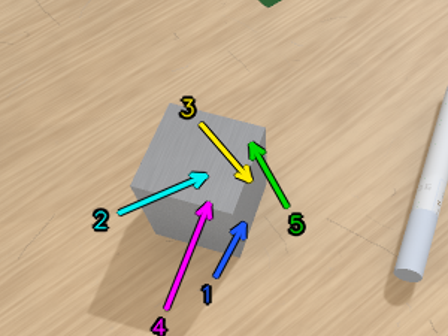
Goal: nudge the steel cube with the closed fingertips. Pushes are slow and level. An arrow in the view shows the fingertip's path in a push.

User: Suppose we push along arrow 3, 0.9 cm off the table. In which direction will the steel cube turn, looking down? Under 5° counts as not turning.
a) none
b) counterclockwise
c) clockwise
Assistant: c
